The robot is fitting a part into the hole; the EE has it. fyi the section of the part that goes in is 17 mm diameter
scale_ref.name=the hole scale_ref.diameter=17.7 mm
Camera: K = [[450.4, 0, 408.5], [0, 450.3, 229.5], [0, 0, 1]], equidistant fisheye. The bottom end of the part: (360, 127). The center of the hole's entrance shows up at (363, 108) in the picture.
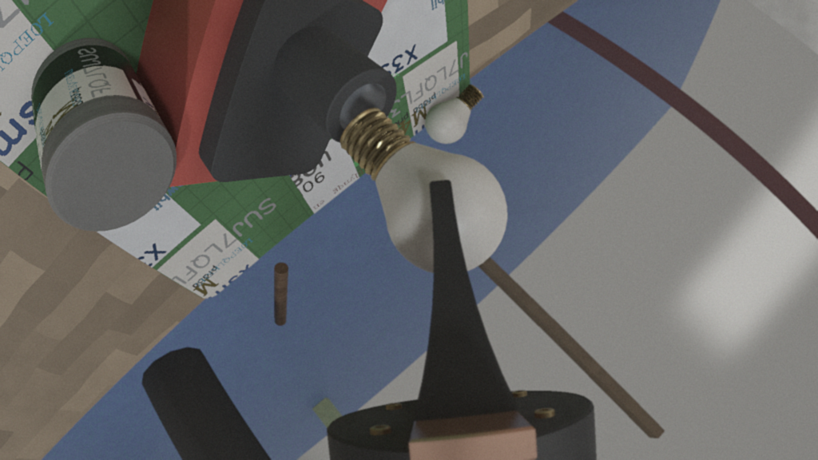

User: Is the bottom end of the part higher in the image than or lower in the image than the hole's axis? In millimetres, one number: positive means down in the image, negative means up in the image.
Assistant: 5.2

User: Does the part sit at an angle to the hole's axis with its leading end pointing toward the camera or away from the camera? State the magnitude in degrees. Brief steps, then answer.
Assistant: If it were straight, the part would be seen about 54° from end-on
It's seen about 65° from end-on
Its rear end leans 65 - 54 = 11° away from the camera, so its leading end points toward the camera
Final answer: Toward, 11°

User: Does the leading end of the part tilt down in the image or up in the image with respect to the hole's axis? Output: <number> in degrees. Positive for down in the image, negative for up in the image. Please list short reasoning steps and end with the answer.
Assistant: Leading end at (360, 127)
50 mm back along its center line: (477, 245)
If it were straight, that would be at (477, 236)
The difference has a component of 7.5 px down in the image
At about 3.73 px/mm, that's 7.5 / 3.73 = 2.0 mm
Its rear end leans asin(2.0 / 50) = 2° that way, so its leading end points up in the image
Final answer: -2
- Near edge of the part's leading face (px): (351, 120)
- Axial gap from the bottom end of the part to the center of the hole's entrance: 3.9 mm
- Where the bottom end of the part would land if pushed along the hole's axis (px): (352, 121)
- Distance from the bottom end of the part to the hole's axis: 5.2 mm
